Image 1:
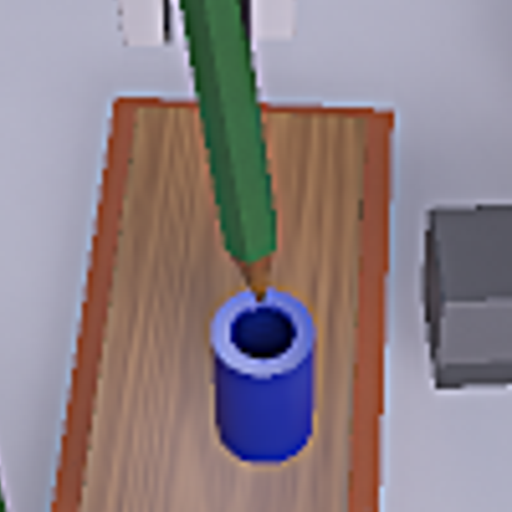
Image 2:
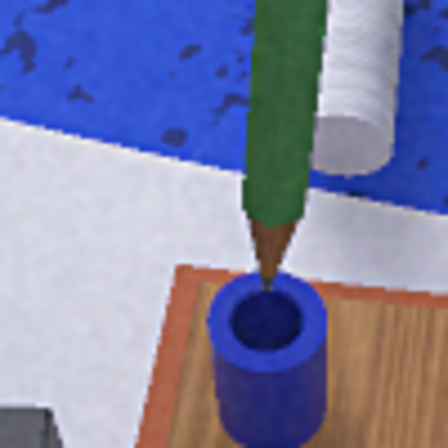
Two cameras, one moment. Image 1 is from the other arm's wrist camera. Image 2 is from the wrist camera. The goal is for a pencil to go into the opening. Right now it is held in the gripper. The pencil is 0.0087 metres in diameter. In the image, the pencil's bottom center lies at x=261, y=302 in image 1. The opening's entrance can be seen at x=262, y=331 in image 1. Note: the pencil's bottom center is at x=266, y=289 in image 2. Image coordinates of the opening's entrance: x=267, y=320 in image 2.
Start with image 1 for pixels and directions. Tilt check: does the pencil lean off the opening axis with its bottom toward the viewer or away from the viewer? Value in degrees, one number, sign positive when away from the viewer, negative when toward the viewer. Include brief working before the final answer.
If it were straight, the pencil would be seen about 35° from end-on
It's seen about 30° from end-on
Its tail end leans 35 - 30 = 5° toward the viewer, so its bottom points away from the viewer
So: 5
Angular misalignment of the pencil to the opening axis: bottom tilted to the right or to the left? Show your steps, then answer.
Bottom at x=261, y=302
50 mm back along its center line: x=231, y=116
If it were straight, that would be at x=257, y=92
The difference has a component of 26.7 px to the left
At about 7.32 px/mm, that's 26.7 / 7.32 = 3.6 mm
Its tail end leans asin(3.6 / 50) = 4° that way, so its bottom points to the right
So: right
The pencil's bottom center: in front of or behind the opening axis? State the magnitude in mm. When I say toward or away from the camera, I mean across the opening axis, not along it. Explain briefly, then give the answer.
Image 1: bottom at x=261, y=302, opening at x=262, y=331
Image 2: bottom at x=266, y=289, opening at x=267, y=320
Let g be the gap along the axis, d the offset away from image 1's camera, and s the offset to the right in image 1
s ≈ -0.1 mm
In image 1 it looks 4.4 mm out along the axis: 0.56 g + 0.83 d = 4.4
In image 2 it looks 4.0 mm out along the axis: 0.5 g - 0.86 d + 0.1 s = 4.0
Solving: g = 7.9 mm, d = -0.1 mm
So: in front, 0.1 mm
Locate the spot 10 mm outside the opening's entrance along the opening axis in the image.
x=262, y=294
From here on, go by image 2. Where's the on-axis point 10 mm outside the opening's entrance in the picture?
x=265, y=281
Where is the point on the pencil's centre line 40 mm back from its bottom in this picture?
x=285, y=81
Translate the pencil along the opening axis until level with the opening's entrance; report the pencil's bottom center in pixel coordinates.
x=268, y=319
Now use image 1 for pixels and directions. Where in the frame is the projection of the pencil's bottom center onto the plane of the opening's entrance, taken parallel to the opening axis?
x=261, y=331
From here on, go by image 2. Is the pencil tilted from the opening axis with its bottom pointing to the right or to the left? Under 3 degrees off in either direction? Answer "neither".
left
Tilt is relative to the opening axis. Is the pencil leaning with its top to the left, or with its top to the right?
Top to the right
